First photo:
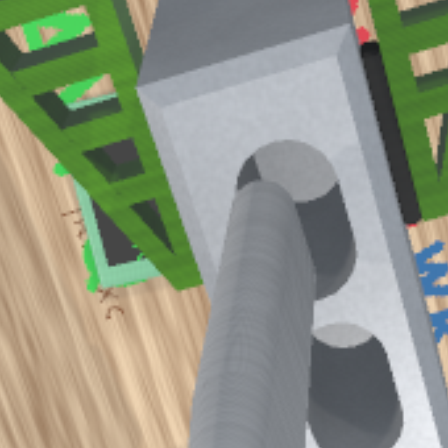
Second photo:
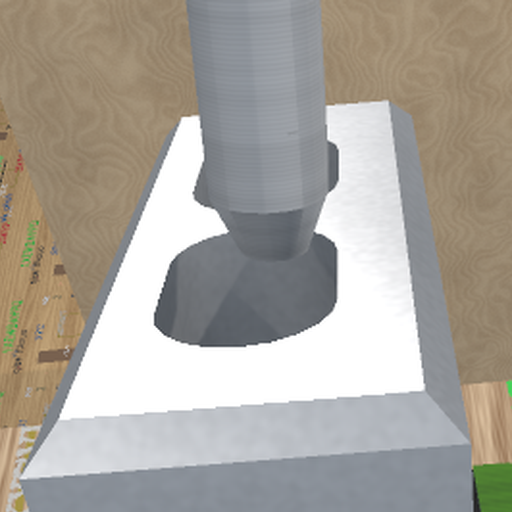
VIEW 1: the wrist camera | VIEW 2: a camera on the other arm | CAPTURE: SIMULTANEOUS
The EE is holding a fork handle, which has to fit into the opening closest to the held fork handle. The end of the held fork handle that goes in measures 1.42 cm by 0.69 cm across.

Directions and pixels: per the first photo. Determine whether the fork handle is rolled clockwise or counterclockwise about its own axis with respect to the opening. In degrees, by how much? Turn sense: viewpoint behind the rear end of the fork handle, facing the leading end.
1° counterclockwise
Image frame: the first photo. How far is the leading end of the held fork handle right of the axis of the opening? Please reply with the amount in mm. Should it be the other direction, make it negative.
-2.4
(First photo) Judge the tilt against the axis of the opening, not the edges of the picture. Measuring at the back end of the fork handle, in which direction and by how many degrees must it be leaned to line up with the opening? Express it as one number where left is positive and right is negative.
-3°
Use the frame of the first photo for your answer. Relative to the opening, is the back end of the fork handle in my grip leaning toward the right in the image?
No
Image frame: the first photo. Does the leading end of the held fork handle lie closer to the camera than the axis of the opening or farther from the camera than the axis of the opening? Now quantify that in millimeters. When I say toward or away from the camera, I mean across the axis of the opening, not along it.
0.4 mm closer
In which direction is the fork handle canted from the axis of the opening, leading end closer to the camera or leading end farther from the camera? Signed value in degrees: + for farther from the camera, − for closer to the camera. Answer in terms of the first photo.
-1
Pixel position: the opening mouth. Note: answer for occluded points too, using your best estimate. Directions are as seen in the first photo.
[297, 223]
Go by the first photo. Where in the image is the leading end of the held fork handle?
[275, 230]
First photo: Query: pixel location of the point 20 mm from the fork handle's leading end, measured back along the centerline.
[266, 303]
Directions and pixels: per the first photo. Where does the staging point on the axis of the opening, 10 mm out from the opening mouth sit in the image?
[298, 255]
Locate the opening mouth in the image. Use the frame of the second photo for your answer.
[249, 281]
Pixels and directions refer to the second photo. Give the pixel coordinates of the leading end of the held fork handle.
[276, 234]
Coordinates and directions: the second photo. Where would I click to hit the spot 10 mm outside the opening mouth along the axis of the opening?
[225, 125]
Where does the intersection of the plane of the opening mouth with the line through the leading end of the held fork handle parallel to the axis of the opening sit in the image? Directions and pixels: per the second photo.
[283, 284]
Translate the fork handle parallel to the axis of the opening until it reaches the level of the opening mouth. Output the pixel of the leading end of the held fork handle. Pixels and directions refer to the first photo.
[275, 220]
